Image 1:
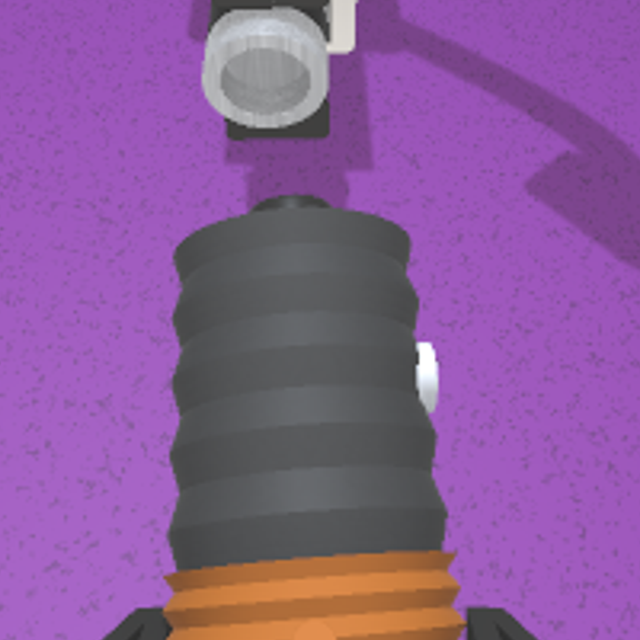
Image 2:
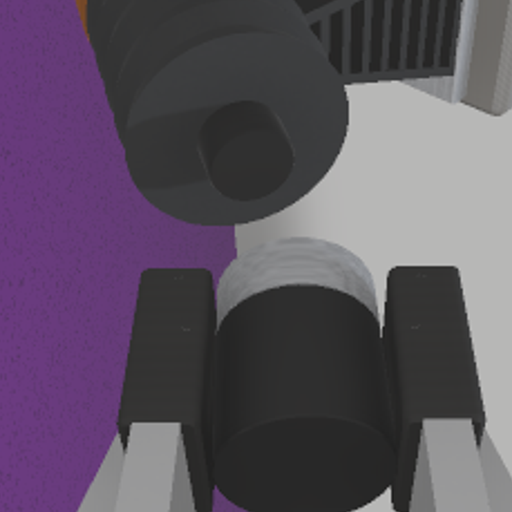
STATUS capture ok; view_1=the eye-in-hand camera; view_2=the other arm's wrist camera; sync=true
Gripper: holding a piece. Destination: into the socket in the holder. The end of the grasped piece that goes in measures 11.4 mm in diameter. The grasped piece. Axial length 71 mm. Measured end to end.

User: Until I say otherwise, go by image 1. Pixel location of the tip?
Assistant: x=290, y=212
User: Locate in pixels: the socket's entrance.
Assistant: x=265, y=83
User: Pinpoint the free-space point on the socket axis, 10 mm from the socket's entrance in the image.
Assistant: x=263, y=133
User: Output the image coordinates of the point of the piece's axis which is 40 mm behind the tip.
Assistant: x=310, y=561
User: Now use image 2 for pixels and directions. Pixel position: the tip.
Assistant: x=252, y=167
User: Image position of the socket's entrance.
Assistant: x=296, y=297
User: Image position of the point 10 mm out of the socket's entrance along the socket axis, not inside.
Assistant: x=292, y=239
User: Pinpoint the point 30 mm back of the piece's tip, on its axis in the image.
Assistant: x=197, y=39
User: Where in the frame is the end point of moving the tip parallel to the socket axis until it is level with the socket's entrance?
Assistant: x=253, y=275
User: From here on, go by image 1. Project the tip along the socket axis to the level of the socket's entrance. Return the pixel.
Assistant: x=291, y=106
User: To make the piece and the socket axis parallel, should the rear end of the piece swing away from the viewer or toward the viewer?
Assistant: Toward
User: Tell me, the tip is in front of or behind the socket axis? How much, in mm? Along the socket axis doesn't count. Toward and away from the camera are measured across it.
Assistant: Behind, 4.5 mm
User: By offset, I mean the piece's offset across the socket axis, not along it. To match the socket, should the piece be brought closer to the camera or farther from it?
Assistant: Closer
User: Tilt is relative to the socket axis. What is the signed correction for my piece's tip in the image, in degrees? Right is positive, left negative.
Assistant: 4°
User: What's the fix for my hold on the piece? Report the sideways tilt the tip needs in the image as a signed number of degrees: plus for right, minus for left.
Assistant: 4°
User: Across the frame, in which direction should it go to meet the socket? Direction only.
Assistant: left
